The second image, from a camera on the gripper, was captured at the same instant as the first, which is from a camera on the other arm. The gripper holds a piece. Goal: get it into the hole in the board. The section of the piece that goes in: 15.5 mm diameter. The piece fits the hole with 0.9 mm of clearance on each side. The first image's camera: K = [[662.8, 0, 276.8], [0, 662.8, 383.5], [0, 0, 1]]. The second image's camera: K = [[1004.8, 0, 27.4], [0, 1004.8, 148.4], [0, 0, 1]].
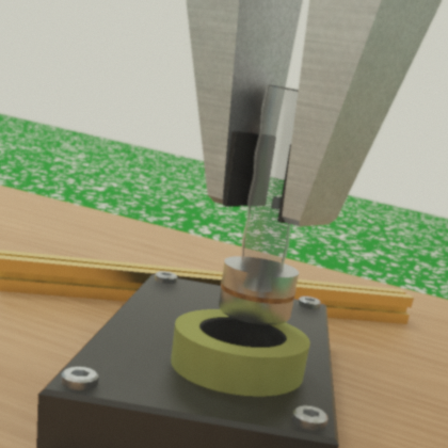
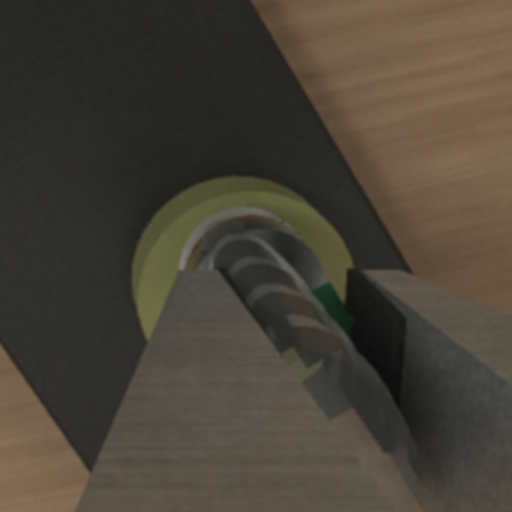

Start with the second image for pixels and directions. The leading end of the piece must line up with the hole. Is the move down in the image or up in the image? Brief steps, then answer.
Tip at [240, 265], hole at [247, 297]
Gap along the axis ≈ 2.8 mm
Pushed straight in, it lands at [236, 258]
Its miss has a component of 38.5 px up in the image
Scale that way ≈ 7.47 px/mm
Offset = 38.5 / 7.47 = 5.2 mm
Final answer: Down
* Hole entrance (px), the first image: [243, 331]
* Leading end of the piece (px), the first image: [254, 312]
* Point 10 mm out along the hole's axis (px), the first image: [250, 284]
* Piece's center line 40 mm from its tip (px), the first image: [286, 111]
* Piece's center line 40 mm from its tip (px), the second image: [338, 416]
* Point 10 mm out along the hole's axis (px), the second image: [265, 326]
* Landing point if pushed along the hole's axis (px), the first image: [252, 325]

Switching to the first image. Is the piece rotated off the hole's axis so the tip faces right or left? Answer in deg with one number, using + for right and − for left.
0

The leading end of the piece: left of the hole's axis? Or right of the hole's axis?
Right
